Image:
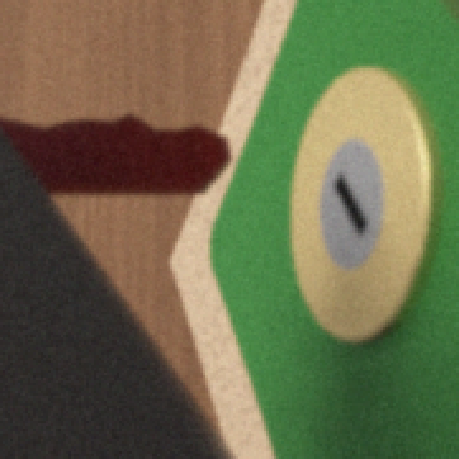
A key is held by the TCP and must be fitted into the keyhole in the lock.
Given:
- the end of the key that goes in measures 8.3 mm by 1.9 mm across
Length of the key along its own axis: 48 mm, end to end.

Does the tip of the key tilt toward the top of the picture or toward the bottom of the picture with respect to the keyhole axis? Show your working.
Tip at x=227, y=153
10 mm back along its center line: x=132, y=153
If it were straight, that would be at x=134, y=147
The difference has a component of 6.1 px toward the bottom of the picture
At about 10.35 px/mm, that's 6.1 / 10.35 = 0.6 mm
Its back end leans asin(0.6 / 10) = 3° that way, so its tip points toward the top of the picture
So: up

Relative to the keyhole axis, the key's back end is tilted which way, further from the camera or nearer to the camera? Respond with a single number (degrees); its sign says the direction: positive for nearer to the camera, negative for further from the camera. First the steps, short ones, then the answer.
If it were straight, the key would be seen about 66° from end-on
It's seen about 69° from end-on
Its back end leans 69 - 66 = 3° further from the camera, so its tip points nearer to the camera
So: -3

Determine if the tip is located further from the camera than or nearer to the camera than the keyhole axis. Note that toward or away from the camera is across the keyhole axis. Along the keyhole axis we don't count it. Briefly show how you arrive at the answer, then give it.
Tip at x=227, y=153, keyhole at x=350, y=204
Gap along the axis ≈ 17.8 mm
Pushed straight in, it lands at x=376, y=164
Its miss has a component of 23.4 px nearer to the camera
Scale that way ≈ 4.69 px/mm
Offset = 23.4 / 4.69 = 5.0 mm
So: nearer

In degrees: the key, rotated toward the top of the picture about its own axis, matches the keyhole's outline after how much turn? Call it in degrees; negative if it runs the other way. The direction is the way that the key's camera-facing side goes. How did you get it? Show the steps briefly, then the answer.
Across its tip, its midline runs from x=225, y=143 to x=229, y=164
Matched to the keyhole, that would run from x=224, y=146 to x=230, y=161
So it's rolled about 20° toward the bottom of the picture
So: +20
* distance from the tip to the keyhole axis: 6.6 mm
